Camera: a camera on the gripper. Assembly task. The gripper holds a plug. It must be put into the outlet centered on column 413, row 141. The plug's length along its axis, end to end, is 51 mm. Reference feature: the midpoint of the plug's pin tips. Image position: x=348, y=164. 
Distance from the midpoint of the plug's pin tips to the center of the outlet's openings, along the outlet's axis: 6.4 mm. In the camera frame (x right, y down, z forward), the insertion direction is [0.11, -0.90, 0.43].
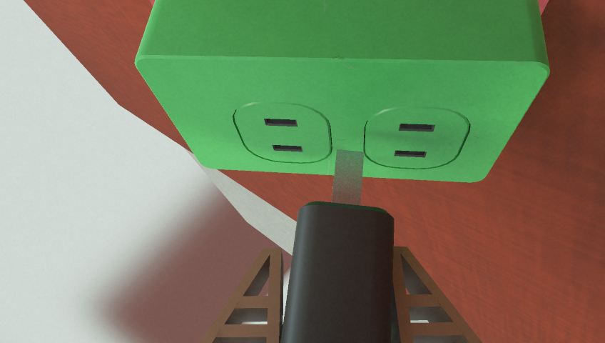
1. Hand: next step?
Roll the plug 5° counterclockwise, as seen from its rear end. Move the plug 16 mm right and 1 mm towards the camera. Then push it straight in.
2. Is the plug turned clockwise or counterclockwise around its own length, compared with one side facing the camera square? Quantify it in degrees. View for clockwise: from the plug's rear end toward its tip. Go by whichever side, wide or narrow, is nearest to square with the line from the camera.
2° clockwise
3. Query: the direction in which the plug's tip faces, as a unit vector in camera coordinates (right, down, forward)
[0.12, -0.89, 0.45]
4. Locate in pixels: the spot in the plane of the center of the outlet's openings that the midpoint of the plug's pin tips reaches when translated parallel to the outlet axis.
x=349, y=141
